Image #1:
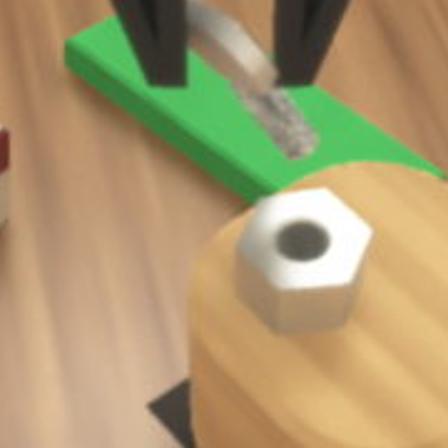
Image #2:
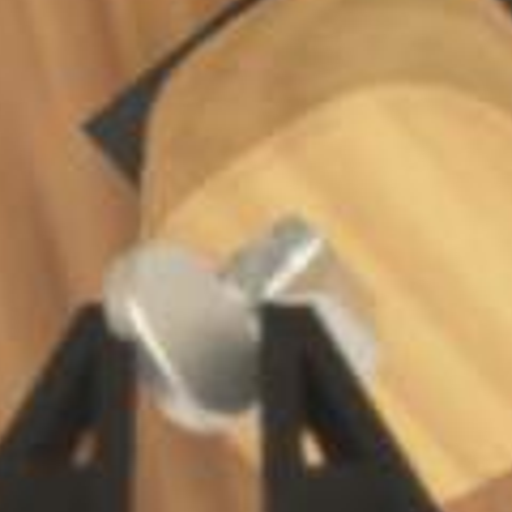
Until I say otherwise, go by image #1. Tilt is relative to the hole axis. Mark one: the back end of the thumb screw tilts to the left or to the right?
left
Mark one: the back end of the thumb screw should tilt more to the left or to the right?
right
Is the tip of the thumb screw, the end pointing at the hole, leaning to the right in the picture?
Yes
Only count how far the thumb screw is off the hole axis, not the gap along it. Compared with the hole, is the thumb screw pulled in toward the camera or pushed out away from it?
Pushed out
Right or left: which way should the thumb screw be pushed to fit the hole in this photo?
It should be pushed to the right.
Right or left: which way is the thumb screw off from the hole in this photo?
It's off to the left.
